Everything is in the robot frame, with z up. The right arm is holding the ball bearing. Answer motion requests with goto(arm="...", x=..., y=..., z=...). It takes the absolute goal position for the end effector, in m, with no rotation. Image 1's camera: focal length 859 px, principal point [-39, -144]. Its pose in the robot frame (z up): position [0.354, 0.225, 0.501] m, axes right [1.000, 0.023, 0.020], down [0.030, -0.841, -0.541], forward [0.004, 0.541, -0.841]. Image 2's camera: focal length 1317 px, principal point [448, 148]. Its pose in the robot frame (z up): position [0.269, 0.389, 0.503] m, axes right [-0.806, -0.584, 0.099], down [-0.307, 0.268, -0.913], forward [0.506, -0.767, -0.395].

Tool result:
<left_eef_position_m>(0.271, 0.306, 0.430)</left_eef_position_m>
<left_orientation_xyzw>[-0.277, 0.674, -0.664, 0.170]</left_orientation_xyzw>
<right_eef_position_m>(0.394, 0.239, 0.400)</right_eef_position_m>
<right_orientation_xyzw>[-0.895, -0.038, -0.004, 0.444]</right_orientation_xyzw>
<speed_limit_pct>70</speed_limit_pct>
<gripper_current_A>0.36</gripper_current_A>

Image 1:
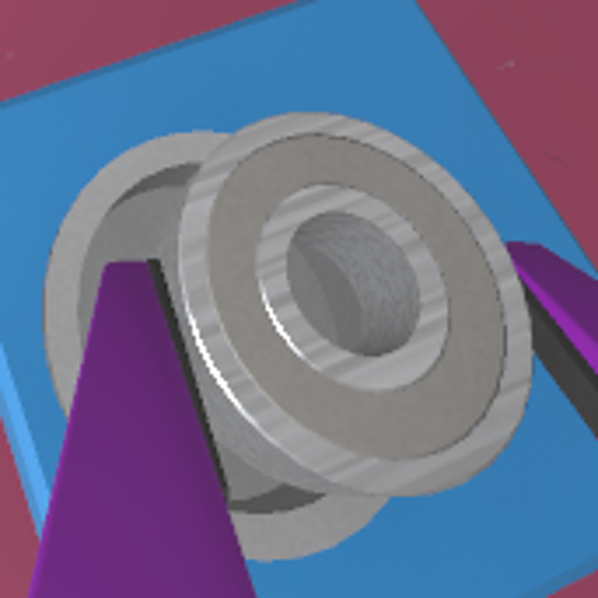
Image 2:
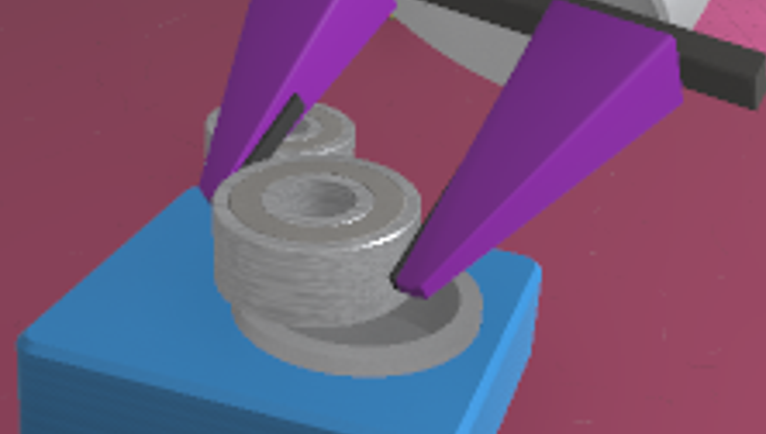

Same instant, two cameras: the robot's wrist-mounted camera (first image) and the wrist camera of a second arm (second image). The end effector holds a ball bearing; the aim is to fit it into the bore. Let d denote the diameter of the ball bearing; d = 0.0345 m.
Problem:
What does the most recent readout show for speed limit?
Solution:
70%
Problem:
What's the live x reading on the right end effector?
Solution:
0.394 m
